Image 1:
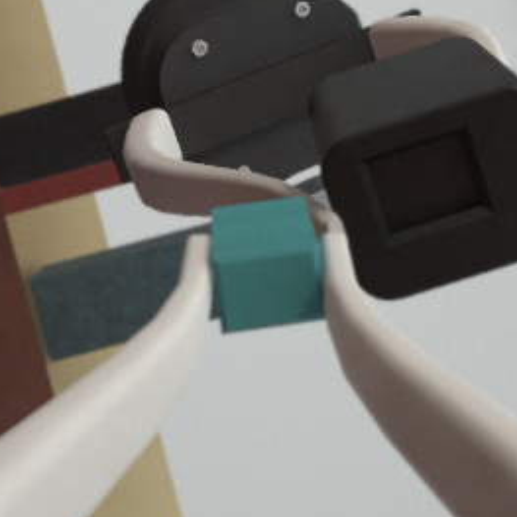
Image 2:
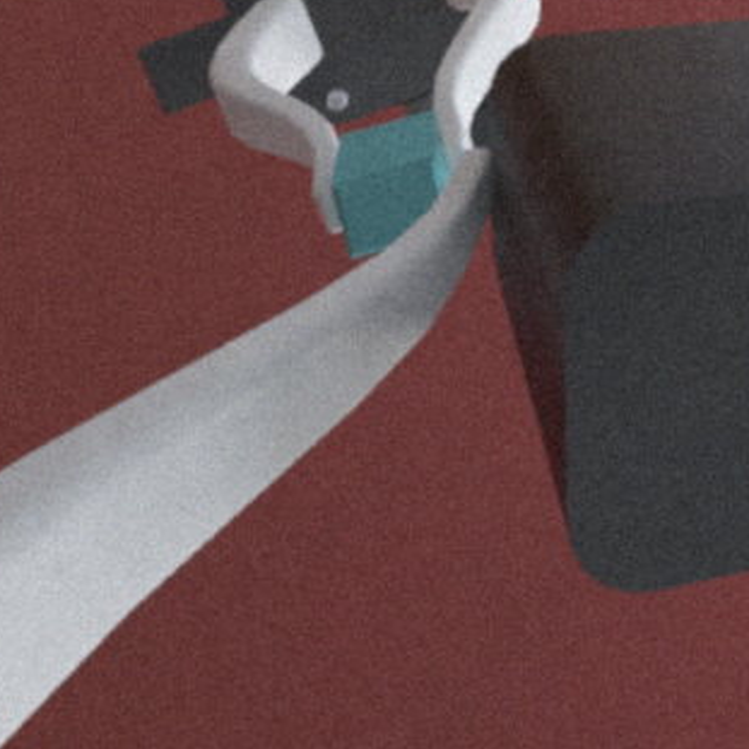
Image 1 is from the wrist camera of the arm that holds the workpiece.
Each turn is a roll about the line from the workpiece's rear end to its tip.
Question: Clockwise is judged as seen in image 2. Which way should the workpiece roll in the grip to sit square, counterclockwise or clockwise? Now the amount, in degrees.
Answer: counterclockwise, 7°
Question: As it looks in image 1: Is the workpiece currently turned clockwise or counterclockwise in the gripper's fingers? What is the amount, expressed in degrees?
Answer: counterclockwise, 7°
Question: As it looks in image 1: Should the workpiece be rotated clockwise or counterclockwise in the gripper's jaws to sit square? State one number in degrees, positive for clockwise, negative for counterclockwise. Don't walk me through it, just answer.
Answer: 7
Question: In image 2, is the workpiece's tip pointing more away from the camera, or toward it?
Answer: toward
